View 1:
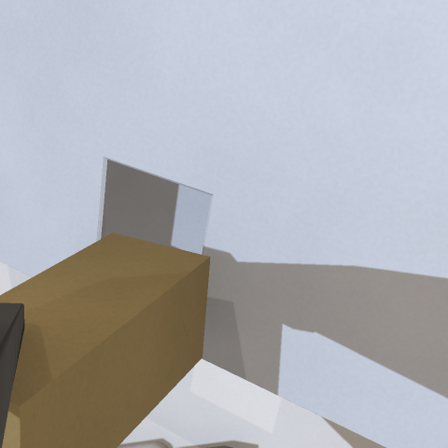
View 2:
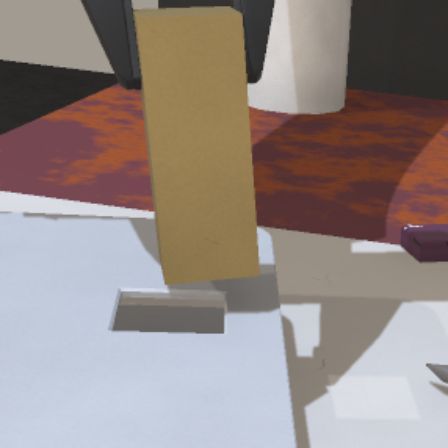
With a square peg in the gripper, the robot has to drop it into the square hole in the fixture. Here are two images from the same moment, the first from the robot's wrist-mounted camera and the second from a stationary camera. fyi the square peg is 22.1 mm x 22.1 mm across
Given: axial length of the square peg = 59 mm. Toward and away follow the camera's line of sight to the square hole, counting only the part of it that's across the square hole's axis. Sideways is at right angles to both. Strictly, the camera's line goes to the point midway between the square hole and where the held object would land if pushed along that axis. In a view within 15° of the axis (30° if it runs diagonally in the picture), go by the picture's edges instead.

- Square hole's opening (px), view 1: (149, 230)
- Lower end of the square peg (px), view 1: (156, 294)
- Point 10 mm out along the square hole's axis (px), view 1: (123, 248)
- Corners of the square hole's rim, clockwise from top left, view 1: (105, 160), (209, 196), (192, 301), (97, 259)
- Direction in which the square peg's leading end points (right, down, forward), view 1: [0.54, -0.25, 0.81]
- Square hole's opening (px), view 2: (171, 309)
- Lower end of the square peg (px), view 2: (208, 266)
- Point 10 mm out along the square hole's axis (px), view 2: (171, 270)
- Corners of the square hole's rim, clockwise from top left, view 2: (121, 288), (224, 292), (224, 332), (111, 329)
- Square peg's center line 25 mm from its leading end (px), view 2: (198, 164)
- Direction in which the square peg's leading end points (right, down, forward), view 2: [0.01, 0.91, 0.40]
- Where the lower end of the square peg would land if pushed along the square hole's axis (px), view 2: (207, 298)
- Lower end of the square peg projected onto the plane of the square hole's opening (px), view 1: (176, 277)
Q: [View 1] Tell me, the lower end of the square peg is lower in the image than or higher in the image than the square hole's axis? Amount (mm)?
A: 11.5 mm lower
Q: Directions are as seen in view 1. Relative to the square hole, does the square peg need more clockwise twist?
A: Yes.
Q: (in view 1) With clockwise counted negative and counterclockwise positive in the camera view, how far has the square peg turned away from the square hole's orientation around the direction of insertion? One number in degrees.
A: +7°
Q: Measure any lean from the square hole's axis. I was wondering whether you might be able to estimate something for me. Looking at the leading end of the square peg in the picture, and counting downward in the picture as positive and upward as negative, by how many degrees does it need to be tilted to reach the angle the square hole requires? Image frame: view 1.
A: -2°
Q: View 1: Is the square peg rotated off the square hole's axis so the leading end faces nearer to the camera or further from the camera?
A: Further
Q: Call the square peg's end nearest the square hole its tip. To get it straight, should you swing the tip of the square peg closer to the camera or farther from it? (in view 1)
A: closer
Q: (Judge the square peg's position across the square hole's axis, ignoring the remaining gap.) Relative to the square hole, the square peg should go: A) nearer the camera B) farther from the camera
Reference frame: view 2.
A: A
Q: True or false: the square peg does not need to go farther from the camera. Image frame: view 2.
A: True
